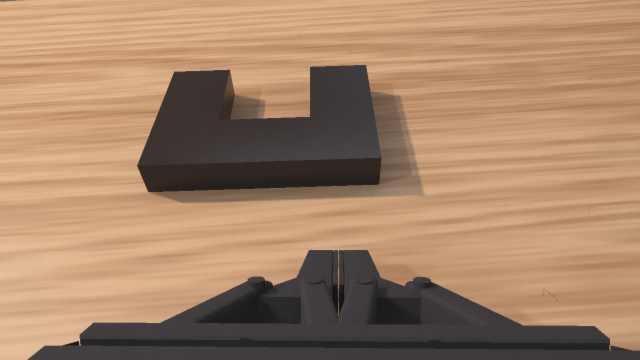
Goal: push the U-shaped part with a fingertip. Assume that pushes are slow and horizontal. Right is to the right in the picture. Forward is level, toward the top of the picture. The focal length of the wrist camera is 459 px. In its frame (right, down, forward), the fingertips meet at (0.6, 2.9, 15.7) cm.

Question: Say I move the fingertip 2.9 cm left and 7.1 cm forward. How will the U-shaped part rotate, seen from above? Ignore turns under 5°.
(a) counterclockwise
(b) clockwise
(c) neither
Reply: c

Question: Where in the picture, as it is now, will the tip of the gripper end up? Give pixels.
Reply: (269, 134)

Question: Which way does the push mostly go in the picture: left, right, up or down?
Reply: up
